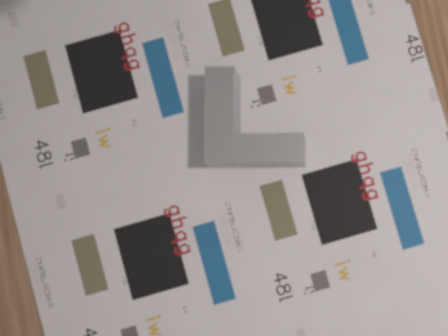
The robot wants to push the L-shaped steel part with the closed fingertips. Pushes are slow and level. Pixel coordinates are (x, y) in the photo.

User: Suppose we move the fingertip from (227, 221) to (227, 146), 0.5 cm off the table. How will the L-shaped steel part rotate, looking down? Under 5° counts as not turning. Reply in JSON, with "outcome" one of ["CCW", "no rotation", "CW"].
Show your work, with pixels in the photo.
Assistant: In the photo, it goes mostly up.
The center of mass is at (243, 132).
The push's line passes left of the center of mass.
Pushing up, left of the center of mass, turns it clockwise.
Answer: {"outcome": "CW"}
